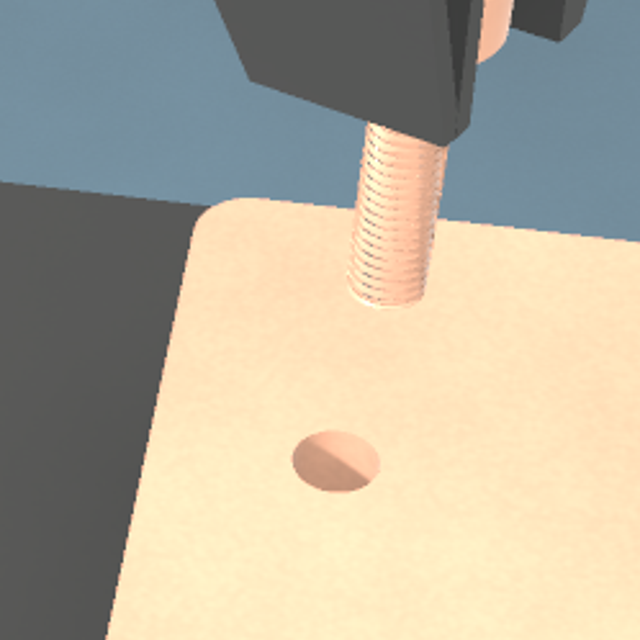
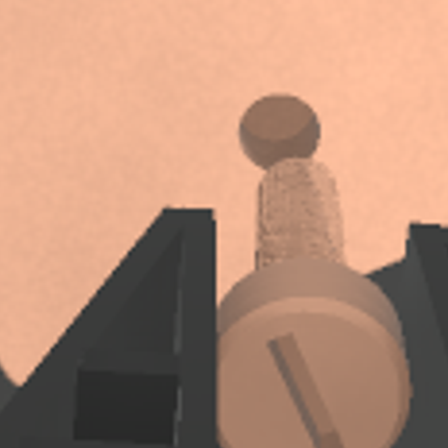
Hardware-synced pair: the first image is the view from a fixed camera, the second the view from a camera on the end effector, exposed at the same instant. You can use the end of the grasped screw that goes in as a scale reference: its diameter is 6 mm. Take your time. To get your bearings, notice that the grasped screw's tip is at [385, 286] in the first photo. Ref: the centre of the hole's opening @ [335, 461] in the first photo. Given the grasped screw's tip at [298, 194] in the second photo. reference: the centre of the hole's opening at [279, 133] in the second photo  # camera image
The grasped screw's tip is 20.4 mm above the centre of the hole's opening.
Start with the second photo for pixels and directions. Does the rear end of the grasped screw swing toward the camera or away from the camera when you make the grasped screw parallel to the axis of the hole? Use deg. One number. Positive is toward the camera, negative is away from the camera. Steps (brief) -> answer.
If it were straight, the grasped screw would be seen about 22° from end-on
It's seen about 21° from end-on
Its rear end leans 22 - 21 = 1° toward the camera, so its tip points away from the camera
Answer: -1
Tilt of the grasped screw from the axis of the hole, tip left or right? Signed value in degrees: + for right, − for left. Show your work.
Tip at [298, 194]
30 mm back along its center line: [306, 394]
If it were straight, that would be at [327, 396]
The difference has a component of 20.4 px left
At about 18.31 px/mm, that's 20.4 / 18.31 = 1.1 mm
Its rear end leans asin(1.1 / 30) = 2° that way, so its tip points right
Answer: 2
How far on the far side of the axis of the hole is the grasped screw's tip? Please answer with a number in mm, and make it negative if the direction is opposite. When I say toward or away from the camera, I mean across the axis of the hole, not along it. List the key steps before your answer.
The second photo: tip at [298, 194], hole at [279, 133]
The first photo: tip at [385, 286], hole at [335, 461]
Let g be the gap along the axis, d the offset away from the second photo's camera, and s the offset to the right in the second photo
s ≈ 0.8 mm
In the second photo it looks 4.5 mm out along the axis: 0.34 g + 0.94 d - 0.01 s = 4.5
In the first photo it looks 13.3 mm out along the axis: 0.7 g + 0.21 d - 0.68 s = 13.3
Solving: g = 20.6 mm, d = -2.6 mm
Answer: -2.6
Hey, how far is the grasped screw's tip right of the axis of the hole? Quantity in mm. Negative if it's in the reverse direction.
0.8
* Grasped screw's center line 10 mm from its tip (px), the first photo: [400, 182]
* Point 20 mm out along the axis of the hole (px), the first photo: [357, 274]
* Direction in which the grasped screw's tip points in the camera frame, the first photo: [0.04, 0.71, 0.71]
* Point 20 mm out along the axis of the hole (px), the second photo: [291, 226]
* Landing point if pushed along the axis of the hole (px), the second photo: [284, 103]
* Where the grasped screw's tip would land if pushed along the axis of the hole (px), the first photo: [362, 477]
